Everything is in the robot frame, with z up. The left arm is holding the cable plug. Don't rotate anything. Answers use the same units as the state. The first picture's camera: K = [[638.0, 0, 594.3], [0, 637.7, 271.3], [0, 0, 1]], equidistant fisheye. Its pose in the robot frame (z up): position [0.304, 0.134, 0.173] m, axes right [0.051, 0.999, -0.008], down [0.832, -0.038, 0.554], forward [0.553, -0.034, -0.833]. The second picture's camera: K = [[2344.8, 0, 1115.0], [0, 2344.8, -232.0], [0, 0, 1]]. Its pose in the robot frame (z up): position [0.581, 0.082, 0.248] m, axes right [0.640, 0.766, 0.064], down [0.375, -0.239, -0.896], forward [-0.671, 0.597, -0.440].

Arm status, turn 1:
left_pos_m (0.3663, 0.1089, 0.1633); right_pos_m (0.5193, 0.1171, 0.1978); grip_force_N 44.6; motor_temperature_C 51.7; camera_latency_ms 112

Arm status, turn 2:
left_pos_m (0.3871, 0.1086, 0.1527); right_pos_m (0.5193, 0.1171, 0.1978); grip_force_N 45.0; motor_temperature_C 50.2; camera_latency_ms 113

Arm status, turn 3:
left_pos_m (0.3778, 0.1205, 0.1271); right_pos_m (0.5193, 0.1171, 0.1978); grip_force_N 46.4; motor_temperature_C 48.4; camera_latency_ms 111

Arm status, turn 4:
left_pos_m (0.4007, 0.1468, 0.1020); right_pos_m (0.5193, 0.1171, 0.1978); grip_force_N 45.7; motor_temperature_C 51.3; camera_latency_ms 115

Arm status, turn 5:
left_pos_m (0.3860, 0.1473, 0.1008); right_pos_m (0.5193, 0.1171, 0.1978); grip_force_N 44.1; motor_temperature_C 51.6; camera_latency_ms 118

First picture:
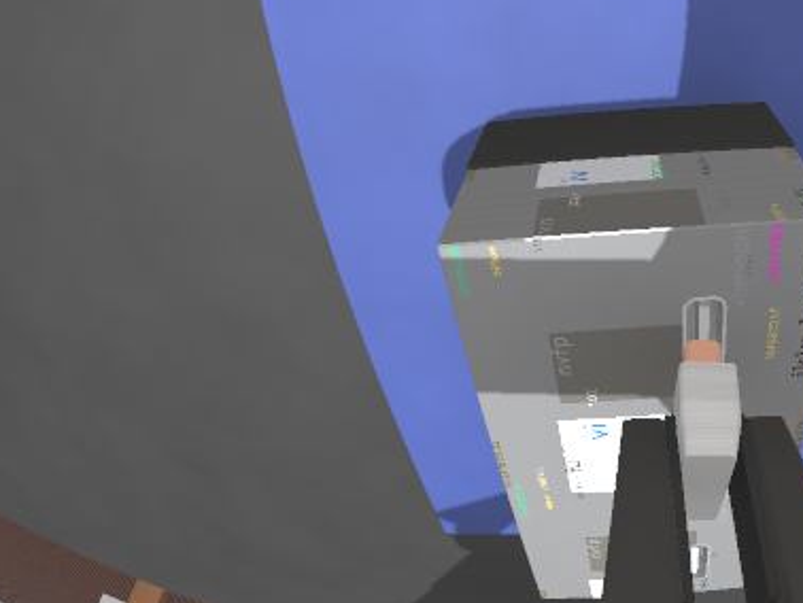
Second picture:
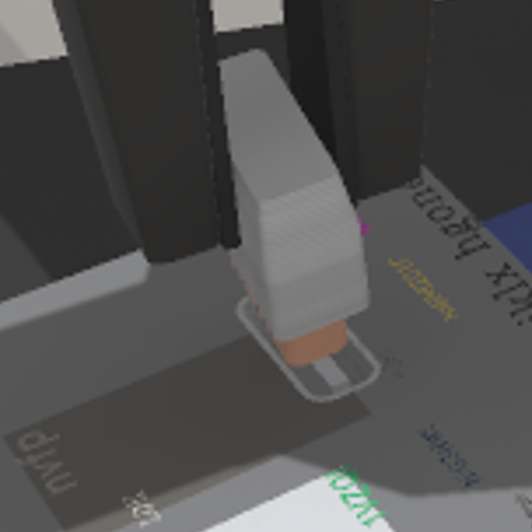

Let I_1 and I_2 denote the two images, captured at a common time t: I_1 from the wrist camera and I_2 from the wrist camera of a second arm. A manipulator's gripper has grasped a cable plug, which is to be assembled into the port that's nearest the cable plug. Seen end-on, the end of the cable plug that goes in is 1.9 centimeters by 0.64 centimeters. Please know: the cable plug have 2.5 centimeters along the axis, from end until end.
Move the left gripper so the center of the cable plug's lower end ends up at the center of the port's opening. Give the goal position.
(0.3842, 0.1494, 0.0934)
